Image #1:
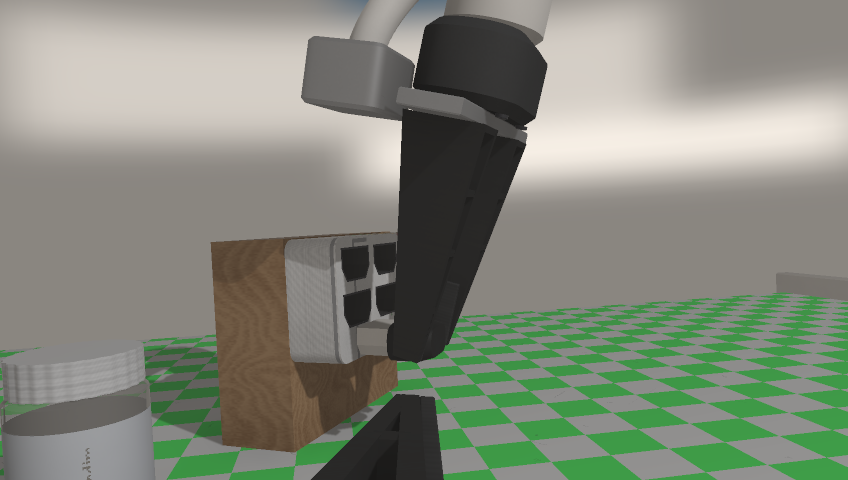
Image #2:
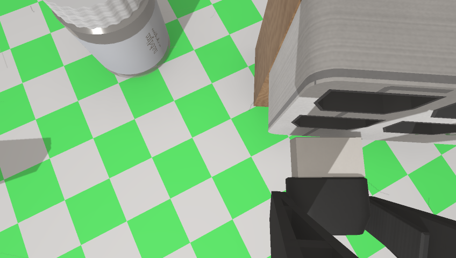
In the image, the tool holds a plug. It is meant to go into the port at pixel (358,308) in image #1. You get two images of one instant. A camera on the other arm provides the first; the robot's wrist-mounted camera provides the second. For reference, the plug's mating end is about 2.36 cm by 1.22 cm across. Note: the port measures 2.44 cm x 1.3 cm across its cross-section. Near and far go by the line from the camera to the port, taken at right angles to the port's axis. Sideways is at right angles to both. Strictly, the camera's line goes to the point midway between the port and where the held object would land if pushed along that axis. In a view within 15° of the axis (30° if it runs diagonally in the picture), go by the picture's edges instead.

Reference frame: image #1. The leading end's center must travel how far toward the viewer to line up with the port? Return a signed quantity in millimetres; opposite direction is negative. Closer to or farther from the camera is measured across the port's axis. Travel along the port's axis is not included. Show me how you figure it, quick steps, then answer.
Image #1: leading end at x=367, y=336, port at x=358, y=308
Image #2: leading end at x=321, y=139, port at x=331, y=123
Let g be the gap along the axis, d the offset away from image #1's camera, and s the offset downward in image #1
s ≈ 12.5 mm
In image #1 it looks 4.2 mm out along the axis: 0.89 g + 0.46 d - 0.01 s = 4.2
In image #2 it looks -3.9 mm across the axis (right is positive): 0.82 d - 0.57 s = -3.9
Solving: g = 2.8 mm, d = 3.9 mm
Answer: 3.9
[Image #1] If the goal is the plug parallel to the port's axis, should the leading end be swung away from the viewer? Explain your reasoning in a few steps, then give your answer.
Leading end at x=367, y=336
30 mm back along its center line: x=432, y=339
If it were straight, that would be at x=430, y=338
The difference has a component of 1.7 px away from the viewer
At about 0.83 px/mm, that's 1.7 / 0.83 = 2.0 mm
Its rear end leans asin(2.0 / 30) = 4° that way, so its leading end points toward the viewer
Answer: Yes
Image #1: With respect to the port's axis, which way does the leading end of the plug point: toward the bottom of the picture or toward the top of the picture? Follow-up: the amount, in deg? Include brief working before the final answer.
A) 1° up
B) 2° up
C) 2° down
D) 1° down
Leading end at x=367, y=336
30 mm back along its center line: x=432, y=339
If it were straight, that would be at x=430, y=338
The difference has a component of 2.0 px toward the bottom of the picture
At about 2.37 px/mm, that's 2.0 / 2.37 = 0.8 mm
Its rear end leans asin(0.8 / 30) = 2° that way, so its leading end points toward the top of the picture
Answer: B
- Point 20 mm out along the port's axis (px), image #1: x=399, y=308
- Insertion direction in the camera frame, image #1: [-0.93, 0.04, 0.36]
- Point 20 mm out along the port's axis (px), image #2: x=334, y=185
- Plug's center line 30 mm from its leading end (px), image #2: x=328, y=222
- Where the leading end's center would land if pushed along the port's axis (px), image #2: x=321, y=132
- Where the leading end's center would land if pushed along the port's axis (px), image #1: x=361, y=336
